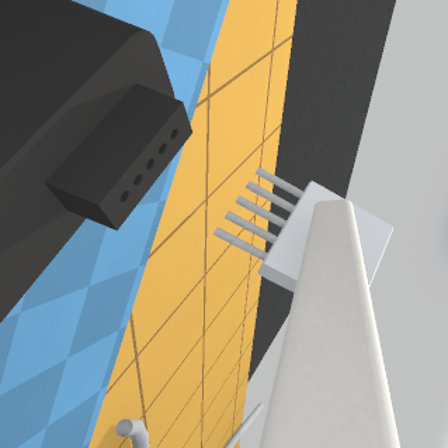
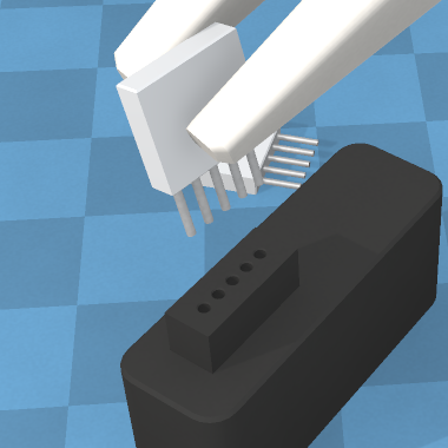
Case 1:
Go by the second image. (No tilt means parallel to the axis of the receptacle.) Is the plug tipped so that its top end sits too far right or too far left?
left

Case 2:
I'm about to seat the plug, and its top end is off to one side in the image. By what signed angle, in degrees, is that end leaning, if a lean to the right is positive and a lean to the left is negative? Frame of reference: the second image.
-10°

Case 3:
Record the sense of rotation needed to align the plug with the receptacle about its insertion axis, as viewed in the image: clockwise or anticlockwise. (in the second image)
anticlockwise

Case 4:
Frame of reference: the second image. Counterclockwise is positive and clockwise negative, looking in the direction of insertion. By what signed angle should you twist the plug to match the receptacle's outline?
+7°

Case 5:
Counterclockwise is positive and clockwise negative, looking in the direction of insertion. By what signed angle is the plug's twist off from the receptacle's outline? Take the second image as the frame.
-7°

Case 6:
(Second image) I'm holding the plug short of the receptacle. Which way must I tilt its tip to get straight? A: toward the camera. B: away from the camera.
B

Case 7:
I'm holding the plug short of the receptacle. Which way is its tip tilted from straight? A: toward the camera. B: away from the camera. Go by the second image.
A

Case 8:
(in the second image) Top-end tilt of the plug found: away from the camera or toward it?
The top end is tilted 10° away from the camera.
